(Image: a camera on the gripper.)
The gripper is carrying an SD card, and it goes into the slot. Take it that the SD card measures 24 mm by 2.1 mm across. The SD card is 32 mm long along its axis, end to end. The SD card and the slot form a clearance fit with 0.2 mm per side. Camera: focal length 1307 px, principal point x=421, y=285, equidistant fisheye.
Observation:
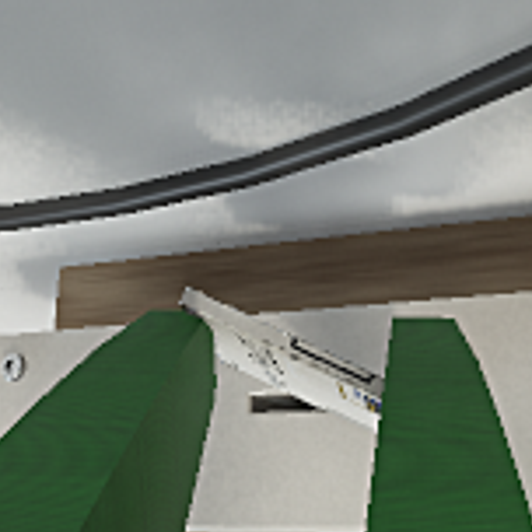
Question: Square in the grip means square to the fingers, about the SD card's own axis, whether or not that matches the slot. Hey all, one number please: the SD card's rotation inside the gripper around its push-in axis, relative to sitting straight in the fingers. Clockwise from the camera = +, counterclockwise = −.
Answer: 24°
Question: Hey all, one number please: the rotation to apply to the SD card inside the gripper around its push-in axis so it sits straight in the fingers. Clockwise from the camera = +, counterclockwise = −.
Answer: -24°
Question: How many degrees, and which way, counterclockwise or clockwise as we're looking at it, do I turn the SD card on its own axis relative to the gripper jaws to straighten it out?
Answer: 24 degrees counterclockwise
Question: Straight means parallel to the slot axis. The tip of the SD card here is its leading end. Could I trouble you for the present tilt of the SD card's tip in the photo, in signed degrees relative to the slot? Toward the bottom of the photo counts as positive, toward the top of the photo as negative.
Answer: +8°
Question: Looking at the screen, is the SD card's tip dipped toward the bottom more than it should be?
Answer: Yes
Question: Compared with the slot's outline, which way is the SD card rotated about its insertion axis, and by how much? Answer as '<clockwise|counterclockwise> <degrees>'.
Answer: clockwise 24
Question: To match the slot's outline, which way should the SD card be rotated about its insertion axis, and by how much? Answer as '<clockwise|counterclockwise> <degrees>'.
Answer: counterclockwise 24
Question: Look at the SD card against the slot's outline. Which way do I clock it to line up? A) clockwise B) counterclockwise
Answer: B
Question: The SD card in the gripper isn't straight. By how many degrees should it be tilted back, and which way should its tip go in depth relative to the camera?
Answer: 24°, tip toward the camera
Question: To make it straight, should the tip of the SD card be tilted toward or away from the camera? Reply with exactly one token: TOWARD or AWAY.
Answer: TOWARD
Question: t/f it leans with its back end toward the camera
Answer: true
